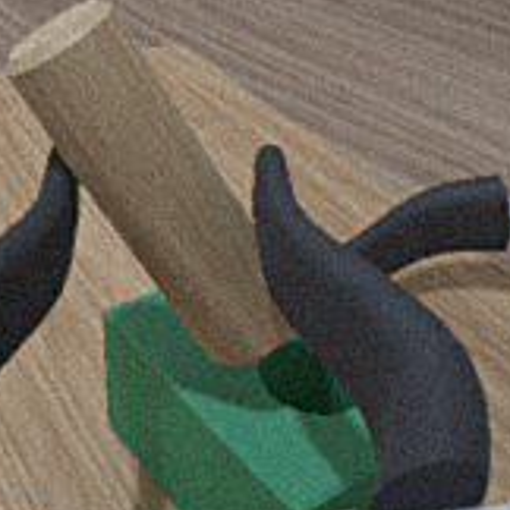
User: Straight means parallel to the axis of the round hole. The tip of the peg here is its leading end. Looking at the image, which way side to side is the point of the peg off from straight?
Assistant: Right
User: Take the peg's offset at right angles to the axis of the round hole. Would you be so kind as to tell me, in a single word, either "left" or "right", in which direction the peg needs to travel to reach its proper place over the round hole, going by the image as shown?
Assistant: right
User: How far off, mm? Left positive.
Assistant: 13 mm
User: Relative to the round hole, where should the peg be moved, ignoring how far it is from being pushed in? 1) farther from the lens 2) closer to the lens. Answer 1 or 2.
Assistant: 1
